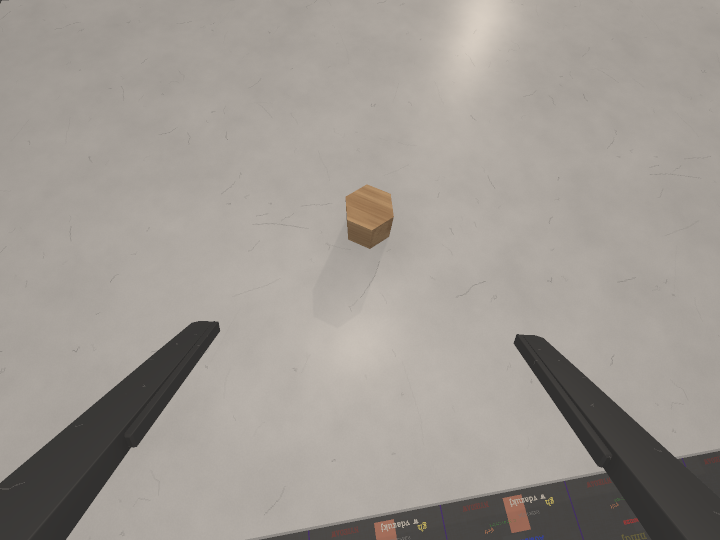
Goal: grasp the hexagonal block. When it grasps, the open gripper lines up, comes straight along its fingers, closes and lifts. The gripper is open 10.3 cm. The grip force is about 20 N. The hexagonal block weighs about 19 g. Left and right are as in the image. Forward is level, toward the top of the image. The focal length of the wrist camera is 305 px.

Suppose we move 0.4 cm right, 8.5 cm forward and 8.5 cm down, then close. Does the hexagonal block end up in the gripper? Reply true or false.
false
